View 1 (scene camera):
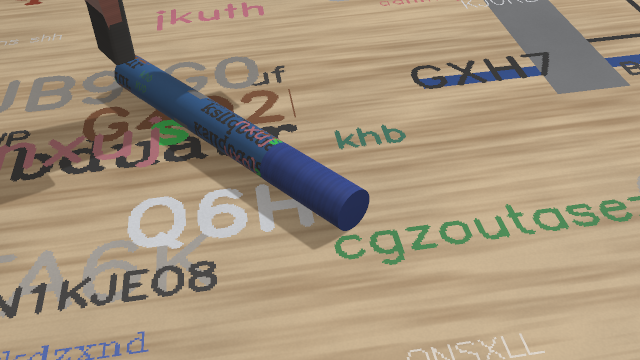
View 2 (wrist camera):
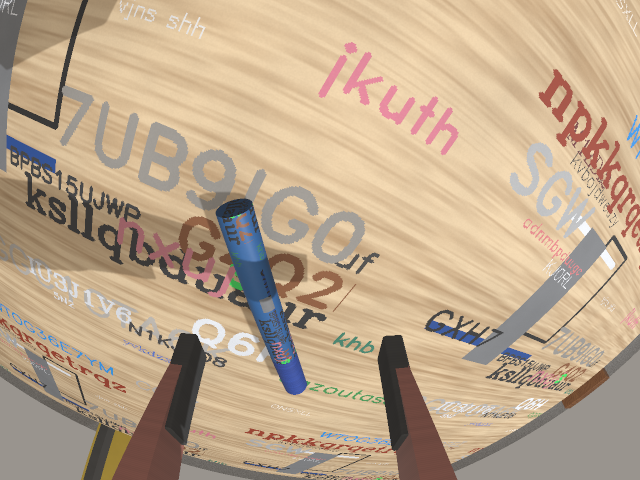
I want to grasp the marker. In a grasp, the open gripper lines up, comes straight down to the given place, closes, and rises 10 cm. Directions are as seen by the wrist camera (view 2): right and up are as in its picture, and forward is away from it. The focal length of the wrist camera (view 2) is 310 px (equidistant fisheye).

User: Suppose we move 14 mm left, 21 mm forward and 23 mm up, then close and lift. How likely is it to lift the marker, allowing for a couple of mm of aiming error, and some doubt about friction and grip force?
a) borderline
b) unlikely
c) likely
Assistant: b

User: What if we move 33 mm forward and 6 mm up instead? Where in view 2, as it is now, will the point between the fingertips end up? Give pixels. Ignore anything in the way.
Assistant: [295, 316]

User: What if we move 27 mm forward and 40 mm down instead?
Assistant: [296, 400]

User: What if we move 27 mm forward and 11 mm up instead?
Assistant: [294, 309]

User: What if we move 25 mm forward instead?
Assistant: [294, 332]

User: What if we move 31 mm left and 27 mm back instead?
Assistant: [193, 370]
